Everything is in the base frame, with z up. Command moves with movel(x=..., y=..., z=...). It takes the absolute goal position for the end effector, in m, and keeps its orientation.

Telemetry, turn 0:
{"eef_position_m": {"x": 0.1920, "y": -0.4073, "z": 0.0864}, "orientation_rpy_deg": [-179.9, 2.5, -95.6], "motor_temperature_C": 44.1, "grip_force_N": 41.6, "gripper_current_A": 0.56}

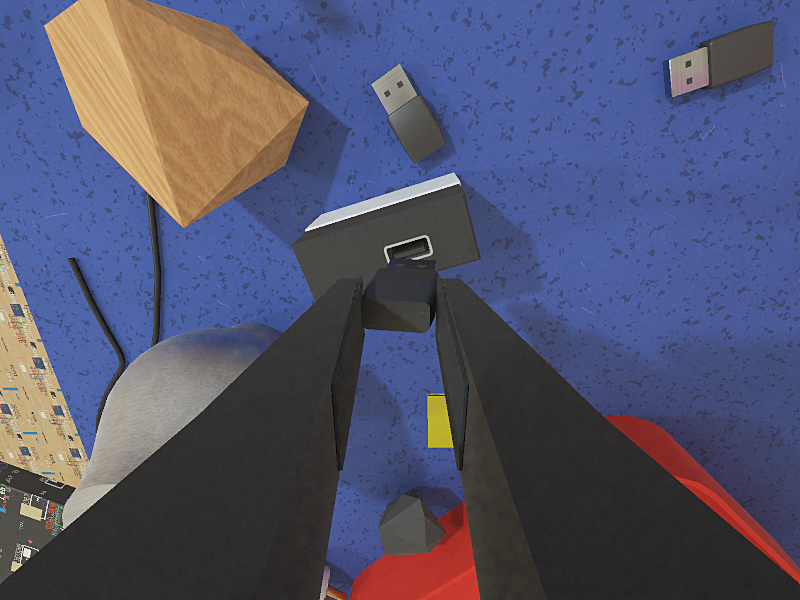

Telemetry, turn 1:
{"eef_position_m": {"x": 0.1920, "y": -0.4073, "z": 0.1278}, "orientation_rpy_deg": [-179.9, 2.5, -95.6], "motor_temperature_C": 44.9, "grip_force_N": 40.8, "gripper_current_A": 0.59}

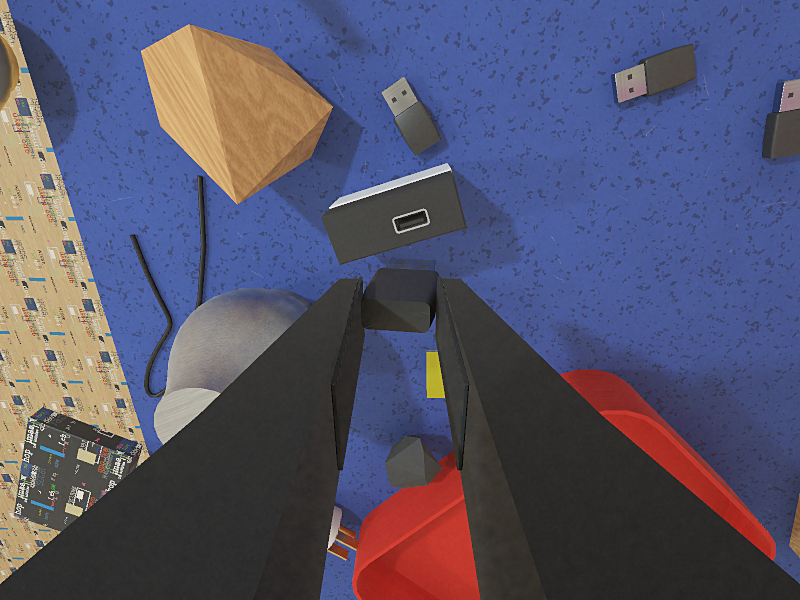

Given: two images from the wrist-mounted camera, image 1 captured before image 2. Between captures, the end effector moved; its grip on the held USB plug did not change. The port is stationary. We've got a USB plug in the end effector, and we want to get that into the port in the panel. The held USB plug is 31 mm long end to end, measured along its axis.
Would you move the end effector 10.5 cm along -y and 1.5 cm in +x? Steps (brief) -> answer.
Now at {"x": 0.1920, "y": -0.4073, "z": 0.1278}
Move by {"x": 0.0150, "y": -0.1050, "z": 0.0000}
x: 0.1920 + 0.0150 = 0.2070
y: -0.4073 - 0.1050 = -0.5123
z: 0.1278 + 0.0000 = 0.1278
Answer: movel(x=0.2070, y=-0.5123, z=0.1278)

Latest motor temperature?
44.9 C

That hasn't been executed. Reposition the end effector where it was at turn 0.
movel(x=0.1920, y=-0.4073, z=0.0864)
